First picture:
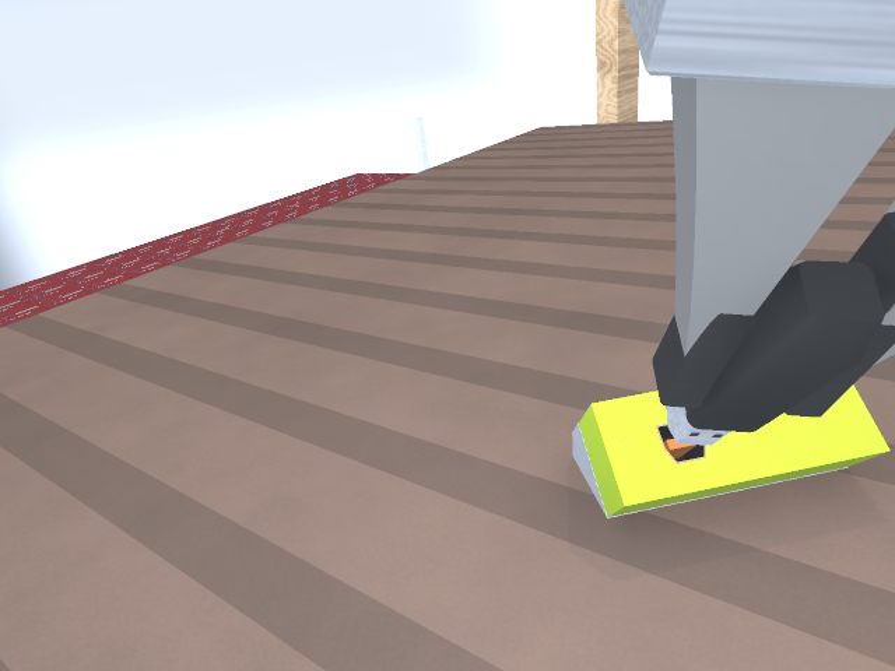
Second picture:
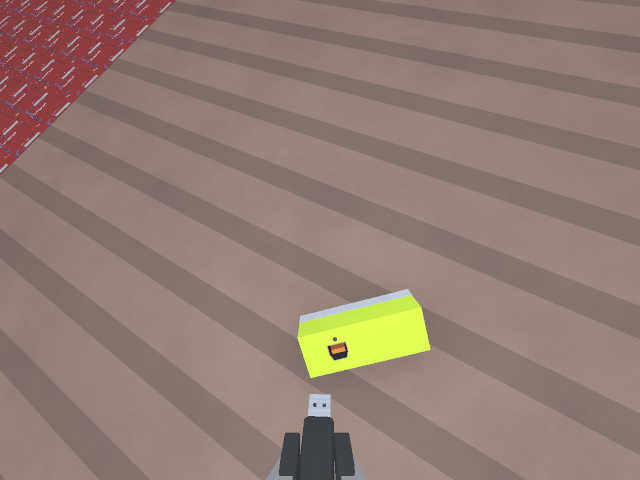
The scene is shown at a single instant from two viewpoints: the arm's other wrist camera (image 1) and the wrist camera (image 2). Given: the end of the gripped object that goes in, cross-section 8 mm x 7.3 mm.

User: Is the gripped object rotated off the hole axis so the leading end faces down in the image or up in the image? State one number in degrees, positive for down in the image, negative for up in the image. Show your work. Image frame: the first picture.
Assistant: Leading end at (691, 423)
30 mm back along its center line: (776, 347)
If it were straight, that would be at (785, 346)
The difference has a component of 1.6 px down in the image
At about 7.83 px/mm, that's 1.6 / 7.83 = 0.2 mm
Its back end leans asin(0.2 / 30) = 0° that way
Answer: 0
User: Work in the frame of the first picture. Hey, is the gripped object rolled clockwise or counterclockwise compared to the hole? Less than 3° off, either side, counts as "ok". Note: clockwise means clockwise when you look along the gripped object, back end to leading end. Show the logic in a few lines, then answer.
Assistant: Across its leading end, its midline runs from (688, 403) to (693, 444)
Matched to the hole, that would run from (682, 403) to (699, 444)
So it's rolled about 16° clockwise
Answer: clockwise
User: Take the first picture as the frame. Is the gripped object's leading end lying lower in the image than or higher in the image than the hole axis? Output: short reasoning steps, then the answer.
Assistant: Leading end at (691, 423), hole at (683, 441)
Gap along the axis ≈ 26.1 mm
Pushed straight in, it lands at (644, 462)
Its miss has a component of 21.1 px down in the image
Scale that way ≈ 4.71 px/mm
Offset = 21.1 / 4.71 = 4.5 mm
Answer: lower
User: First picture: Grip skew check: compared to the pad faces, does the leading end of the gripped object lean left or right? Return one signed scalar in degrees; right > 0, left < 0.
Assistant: 3
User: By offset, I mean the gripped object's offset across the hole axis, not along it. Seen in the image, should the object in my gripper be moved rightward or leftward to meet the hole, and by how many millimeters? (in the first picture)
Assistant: Rightward, 9.1 mm
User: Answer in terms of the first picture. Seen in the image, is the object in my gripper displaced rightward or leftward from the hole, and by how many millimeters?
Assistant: Leftward, 9.1 mm
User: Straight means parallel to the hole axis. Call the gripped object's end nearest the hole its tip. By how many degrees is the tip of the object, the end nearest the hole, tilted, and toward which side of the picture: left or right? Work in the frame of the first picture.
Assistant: 2° to the right
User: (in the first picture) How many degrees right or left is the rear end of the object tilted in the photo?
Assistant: 2° left.
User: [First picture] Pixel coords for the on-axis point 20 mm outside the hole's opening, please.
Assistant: (723, 410)
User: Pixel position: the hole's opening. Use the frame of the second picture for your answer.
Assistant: (338, 351)
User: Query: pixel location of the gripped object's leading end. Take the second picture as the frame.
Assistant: (320, 401)
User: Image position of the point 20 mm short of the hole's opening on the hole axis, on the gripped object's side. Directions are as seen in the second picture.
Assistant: (341, 380)
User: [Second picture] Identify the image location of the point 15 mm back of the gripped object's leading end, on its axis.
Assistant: (318, 434)
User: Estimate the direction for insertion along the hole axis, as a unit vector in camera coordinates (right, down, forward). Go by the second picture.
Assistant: [0.01, -0.23, 0.97]
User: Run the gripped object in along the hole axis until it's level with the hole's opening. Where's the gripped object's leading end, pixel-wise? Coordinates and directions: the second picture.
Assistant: (320, 361)
